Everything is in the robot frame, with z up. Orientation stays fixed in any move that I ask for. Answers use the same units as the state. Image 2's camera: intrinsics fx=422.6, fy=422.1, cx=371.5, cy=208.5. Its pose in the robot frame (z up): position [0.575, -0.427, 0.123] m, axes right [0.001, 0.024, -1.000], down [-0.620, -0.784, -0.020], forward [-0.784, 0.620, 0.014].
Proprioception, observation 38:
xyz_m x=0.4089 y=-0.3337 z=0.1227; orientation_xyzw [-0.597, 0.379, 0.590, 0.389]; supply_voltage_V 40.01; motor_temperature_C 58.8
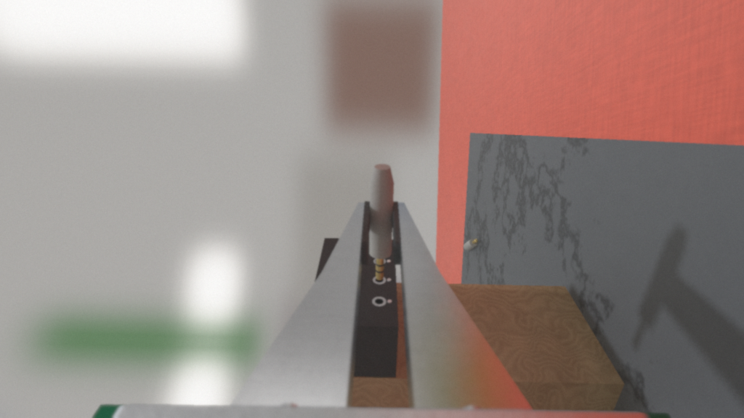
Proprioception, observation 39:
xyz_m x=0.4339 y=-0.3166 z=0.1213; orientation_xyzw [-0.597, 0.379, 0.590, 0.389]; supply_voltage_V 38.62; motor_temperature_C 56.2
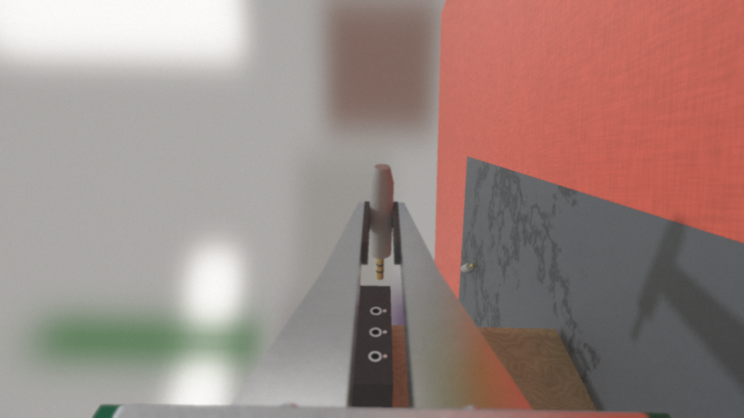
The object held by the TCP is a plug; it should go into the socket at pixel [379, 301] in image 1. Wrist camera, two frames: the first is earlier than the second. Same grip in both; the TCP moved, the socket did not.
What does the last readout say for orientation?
[-0.597, 0.379, 0.590, 0.389]

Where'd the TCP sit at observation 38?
x=0.4089 y=-0.3337 z=0.1227
